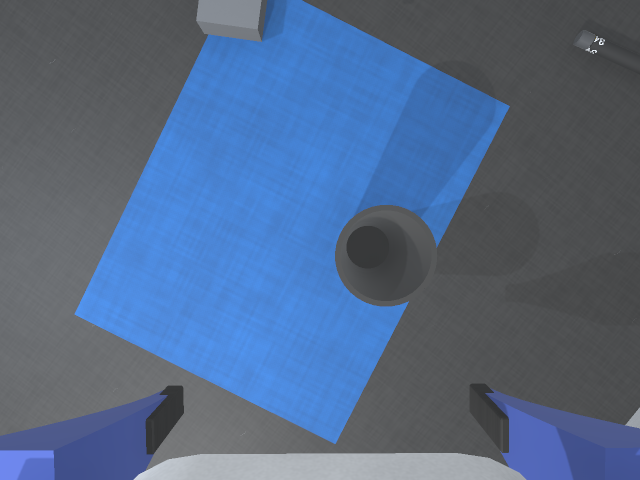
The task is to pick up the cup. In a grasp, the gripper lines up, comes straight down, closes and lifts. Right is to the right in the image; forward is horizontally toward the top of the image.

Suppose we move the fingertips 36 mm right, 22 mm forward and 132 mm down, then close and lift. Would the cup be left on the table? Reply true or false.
false

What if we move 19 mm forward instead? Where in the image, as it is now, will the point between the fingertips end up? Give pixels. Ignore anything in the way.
(326, 350)

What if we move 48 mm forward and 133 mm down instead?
(324, 249)

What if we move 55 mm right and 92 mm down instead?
(412, 331)

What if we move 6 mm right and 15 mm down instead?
(339, 382)

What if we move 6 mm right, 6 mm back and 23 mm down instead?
(339, 387)

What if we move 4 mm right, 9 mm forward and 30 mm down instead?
(335, 349)
